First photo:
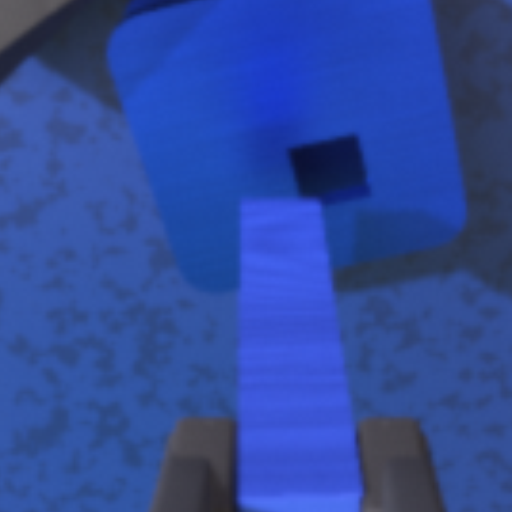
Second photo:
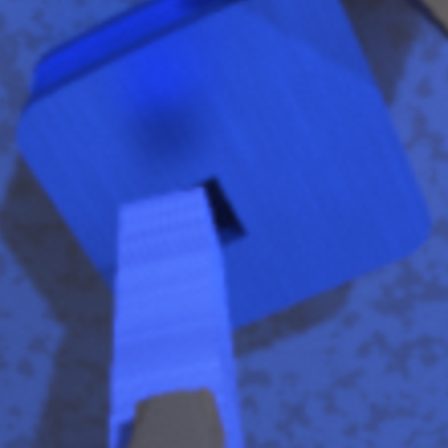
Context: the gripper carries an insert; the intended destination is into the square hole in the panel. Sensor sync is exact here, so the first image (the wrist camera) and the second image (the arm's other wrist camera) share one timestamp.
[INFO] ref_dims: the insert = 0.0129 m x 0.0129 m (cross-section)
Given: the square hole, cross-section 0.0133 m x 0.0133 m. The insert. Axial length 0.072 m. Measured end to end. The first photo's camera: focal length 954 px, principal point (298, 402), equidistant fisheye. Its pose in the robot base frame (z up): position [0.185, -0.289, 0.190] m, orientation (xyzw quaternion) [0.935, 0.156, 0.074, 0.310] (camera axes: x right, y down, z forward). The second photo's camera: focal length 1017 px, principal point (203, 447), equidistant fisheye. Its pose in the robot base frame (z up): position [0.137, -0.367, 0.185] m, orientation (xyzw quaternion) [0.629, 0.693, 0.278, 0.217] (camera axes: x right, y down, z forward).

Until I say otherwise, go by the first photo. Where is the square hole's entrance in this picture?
(329, 172)
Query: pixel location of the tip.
(280, 231)
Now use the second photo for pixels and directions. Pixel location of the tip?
(171, 230)
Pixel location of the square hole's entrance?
(197, 221)
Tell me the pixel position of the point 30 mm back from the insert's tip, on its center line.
(176, 342)
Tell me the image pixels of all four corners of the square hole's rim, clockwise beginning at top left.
(146, 207), (215, 175), (248, 235), (181, 265)
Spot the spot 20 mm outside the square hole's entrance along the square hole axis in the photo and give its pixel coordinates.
(203, 281)
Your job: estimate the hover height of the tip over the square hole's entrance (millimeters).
19 mm
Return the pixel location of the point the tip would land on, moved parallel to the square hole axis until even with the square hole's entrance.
(169, 177)
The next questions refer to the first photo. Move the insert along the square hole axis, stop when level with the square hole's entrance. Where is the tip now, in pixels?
(277, 186)
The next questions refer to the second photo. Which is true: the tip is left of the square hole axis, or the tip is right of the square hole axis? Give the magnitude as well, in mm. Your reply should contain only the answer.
left, 4 mm
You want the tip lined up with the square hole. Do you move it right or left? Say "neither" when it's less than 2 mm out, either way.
right
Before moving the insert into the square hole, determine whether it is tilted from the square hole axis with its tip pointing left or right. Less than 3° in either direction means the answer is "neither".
neither
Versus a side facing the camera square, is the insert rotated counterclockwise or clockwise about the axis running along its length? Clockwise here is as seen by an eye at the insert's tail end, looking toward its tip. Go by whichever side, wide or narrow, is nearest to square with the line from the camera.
counterclockwise
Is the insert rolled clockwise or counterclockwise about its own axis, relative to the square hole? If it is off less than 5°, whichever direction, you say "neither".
clockwise
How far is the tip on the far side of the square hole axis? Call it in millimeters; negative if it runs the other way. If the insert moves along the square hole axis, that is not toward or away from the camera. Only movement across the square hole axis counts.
-9
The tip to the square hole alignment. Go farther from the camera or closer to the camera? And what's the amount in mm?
farther, 9 mm
